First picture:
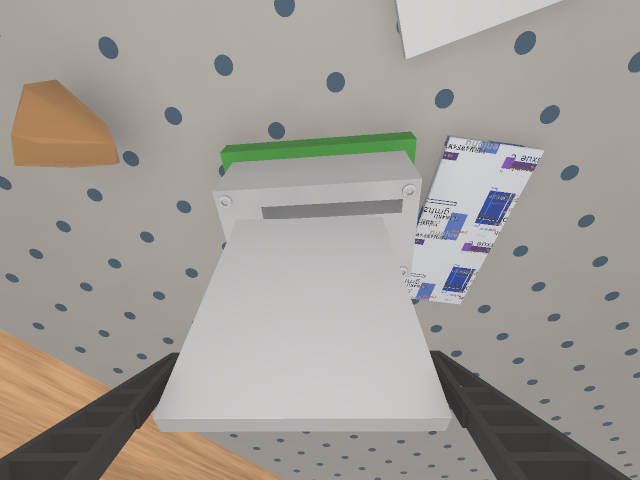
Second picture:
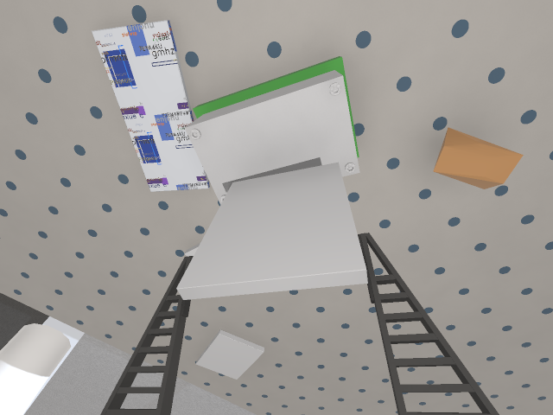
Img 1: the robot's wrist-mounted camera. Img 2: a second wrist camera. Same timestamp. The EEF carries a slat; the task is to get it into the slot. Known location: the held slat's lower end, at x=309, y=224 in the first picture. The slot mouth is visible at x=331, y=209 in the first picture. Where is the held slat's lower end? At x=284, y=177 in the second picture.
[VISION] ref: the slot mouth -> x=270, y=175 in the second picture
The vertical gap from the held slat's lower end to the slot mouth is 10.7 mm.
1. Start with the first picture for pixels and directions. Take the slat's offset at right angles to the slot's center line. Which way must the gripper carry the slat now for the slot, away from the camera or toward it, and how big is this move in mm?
Toward the camera, 2.1 mm.
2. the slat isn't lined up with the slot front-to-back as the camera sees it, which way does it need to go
forward, toward the camera
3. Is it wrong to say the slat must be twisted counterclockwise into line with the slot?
No
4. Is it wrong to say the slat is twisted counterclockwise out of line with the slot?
Yes
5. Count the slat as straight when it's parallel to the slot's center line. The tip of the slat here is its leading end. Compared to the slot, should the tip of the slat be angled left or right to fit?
Right.
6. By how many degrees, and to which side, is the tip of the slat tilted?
2° to the left
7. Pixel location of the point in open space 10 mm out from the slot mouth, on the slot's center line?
x=331, y=220
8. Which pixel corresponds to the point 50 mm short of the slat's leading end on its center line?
x=306, y=300
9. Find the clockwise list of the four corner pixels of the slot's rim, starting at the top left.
x=261, y=207, x=402, y=198, x=401, y=212, x=263, y=220
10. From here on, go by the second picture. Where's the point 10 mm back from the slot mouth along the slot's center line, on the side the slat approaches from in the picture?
x=269, y=182
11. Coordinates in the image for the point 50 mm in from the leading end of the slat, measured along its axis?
x=276, y=221
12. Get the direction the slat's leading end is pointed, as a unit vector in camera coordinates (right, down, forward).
[0.11, -0.52, 0.85]
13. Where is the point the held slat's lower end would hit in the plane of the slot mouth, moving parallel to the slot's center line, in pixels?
x=285, y=170
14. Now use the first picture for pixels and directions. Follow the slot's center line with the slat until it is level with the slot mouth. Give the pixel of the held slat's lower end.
x=310, y=212
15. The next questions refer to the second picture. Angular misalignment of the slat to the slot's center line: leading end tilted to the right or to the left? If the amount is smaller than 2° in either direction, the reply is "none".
none
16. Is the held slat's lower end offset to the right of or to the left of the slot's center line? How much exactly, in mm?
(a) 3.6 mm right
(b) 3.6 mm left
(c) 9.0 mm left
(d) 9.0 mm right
d
